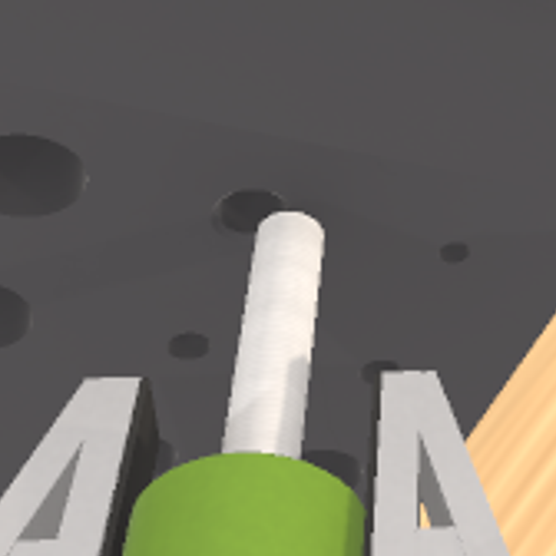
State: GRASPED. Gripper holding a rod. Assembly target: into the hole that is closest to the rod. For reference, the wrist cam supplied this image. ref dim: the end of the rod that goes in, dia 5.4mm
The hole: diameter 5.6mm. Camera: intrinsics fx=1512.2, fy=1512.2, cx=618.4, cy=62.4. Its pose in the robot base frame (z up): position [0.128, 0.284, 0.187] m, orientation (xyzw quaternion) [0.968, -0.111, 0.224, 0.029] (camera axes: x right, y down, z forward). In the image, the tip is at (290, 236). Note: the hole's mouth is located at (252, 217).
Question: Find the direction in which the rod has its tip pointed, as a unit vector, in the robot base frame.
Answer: [0.40, 0.50, -0.77]
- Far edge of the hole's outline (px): (252, 238)
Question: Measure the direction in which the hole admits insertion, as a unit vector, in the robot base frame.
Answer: [0.30, 0.63, -0.72]
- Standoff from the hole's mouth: 2.5 mm
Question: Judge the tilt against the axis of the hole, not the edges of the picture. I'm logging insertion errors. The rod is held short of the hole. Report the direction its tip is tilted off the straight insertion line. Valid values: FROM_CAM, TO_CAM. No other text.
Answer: FROM_CAM
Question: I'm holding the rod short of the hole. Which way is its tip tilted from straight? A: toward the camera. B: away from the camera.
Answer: B
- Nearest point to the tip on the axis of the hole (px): (252, 240)
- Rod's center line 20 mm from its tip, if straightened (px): (297, 446)
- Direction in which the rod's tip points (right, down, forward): [-0.09, -0.58, 0.81]
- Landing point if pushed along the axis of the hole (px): (289, 213)
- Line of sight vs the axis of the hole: 49 degrees
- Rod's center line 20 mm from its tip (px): (265, 424)
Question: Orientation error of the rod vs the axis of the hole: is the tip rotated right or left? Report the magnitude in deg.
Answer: 6 degrees right
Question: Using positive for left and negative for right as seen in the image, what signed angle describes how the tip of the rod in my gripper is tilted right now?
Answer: -6°
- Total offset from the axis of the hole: 3.1 mm
